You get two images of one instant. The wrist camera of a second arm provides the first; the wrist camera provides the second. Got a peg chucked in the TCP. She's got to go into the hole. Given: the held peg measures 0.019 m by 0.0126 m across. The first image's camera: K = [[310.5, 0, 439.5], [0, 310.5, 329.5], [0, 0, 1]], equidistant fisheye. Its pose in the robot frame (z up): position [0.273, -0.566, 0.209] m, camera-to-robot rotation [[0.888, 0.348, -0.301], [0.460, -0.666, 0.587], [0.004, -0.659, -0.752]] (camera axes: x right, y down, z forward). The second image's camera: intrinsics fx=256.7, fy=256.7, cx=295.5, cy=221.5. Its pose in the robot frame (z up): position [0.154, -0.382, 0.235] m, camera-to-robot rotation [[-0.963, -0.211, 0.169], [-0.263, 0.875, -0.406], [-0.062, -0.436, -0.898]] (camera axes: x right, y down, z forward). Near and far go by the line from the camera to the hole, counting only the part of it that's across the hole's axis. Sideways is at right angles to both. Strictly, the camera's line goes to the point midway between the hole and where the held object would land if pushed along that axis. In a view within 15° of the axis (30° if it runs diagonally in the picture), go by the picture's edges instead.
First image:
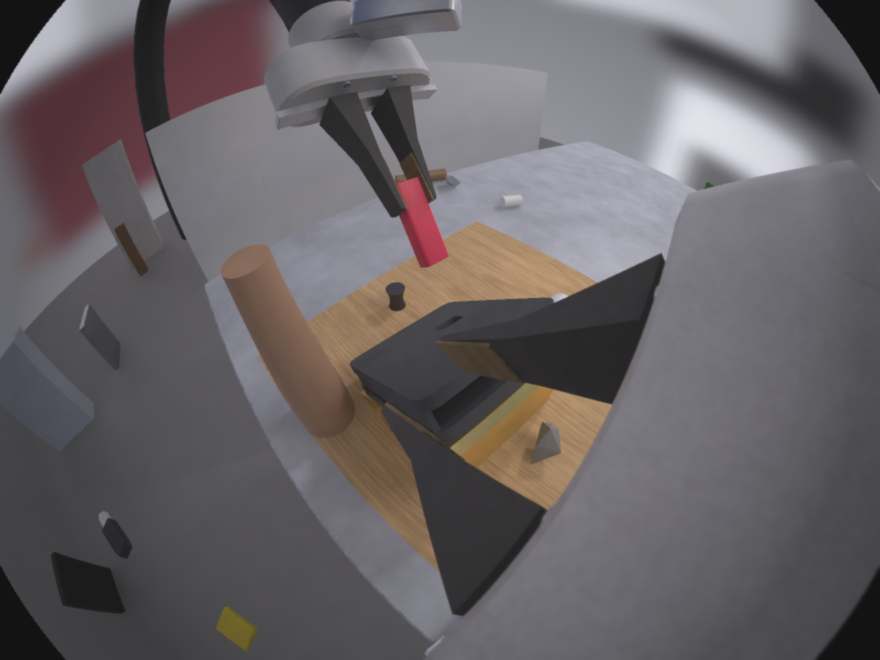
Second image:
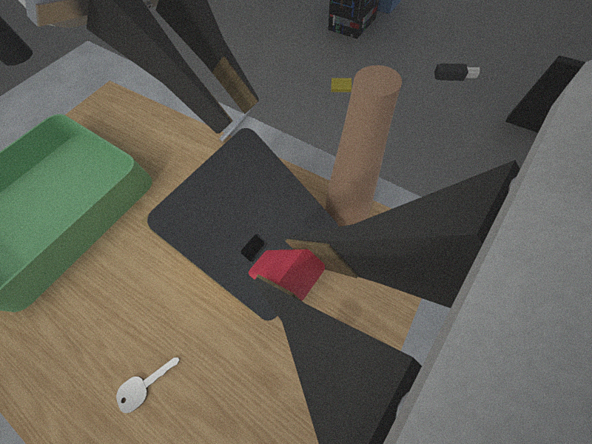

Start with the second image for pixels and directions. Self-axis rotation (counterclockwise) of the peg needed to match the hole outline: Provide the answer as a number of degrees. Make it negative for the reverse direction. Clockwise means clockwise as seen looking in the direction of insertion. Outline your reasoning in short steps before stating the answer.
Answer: Across its leading end, its midline runs from [254, 279] to [274, 255]
Matched to the hole, that would run from [254, 279] to [274, 255]
So it's rolled about 0°
Answer: 0

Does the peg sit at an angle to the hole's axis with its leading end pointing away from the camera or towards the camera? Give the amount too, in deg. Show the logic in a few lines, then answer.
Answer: If it were straight, the peg would be seen about 21° from end-on
It's seen about 16° from end-on
Its rear end leans 21 - 16 = 5° towards the camera, so its leading end points away from the camera
Answer: Away, 5°

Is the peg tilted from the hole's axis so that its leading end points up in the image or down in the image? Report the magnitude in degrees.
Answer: Down, 3°

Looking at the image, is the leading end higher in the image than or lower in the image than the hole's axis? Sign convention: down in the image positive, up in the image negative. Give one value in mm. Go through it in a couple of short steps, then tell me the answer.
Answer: Leading end at [265, 267], hole at [254, 247]
Gap along the axis ≈ 41.1 mm
Pushed straight in, it lands at [246, 259]
Its miss has a component of 13.6 px down in the image
Scale that way ≈ 1.35 px/mm
Offset = 13.6 / 1.35 = 10.1 mm
Answer: 10.1

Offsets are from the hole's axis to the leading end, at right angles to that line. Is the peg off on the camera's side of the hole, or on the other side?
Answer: the camera's side
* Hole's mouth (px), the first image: [448, 322]
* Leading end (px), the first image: [434, 261]
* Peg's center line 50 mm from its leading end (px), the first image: [406, 192]
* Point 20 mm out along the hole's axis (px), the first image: [436, 296]
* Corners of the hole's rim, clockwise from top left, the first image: [432, 329], [453, 316], [464, 316], [442, 330]
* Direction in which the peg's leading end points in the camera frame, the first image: [0.35, 0.85, 0.38]
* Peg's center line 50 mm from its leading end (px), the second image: [296, 273]
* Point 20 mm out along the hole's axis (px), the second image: [262, 249]
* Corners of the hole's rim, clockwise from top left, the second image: [256, 232], [268, 243], [252, 263], [239, 252]
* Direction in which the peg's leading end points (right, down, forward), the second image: [-0.38, 0.11, 0.92]
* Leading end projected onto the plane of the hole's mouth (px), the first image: [458, 315]
